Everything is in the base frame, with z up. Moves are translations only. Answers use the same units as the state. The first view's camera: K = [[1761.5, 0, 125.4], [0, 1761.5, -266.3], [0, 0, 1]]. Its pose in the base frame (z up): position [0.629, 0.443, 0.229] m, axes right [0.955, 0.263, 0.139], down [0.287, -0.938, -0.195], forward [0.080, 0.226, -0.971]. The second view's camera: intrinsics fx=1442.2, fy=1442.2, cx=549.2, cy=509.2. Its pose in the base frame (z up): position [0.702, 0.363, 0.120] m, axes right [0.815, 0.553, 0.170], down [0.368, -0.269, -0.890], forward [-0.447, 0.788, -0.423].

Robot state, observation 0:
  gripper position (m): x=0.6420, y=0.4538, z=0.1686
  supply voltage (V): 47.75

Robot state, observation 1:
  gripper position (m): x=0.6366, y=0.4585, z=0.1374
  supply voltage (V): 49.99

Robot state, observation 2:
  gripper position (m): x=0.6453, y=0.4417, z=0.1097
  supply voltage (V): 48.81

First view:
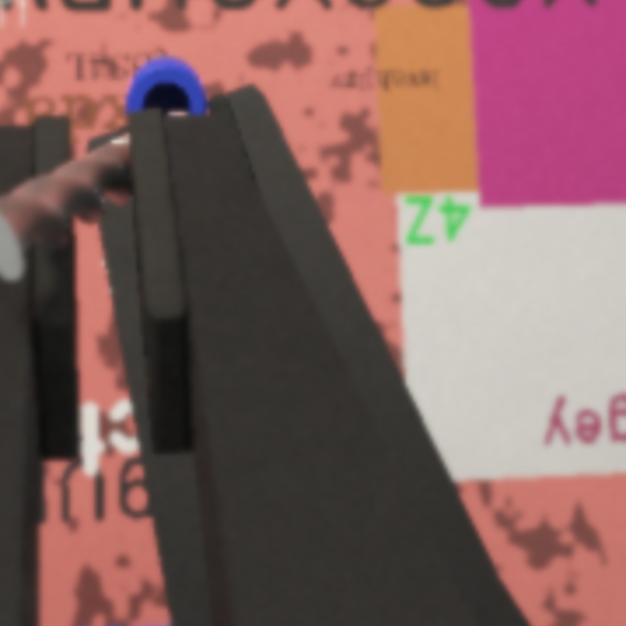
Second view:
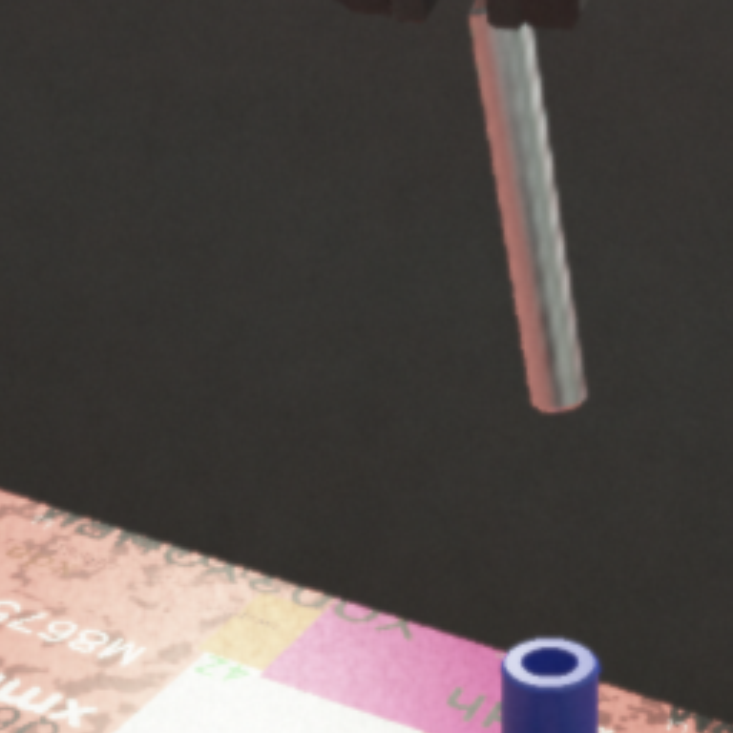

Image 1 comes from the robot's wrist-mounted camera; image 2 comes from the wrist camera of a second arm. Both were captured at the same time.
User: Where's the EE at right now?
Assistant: x=0.6453, y=0.4417, z=0.1097

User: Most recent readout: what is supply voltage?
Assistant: 48.81 V
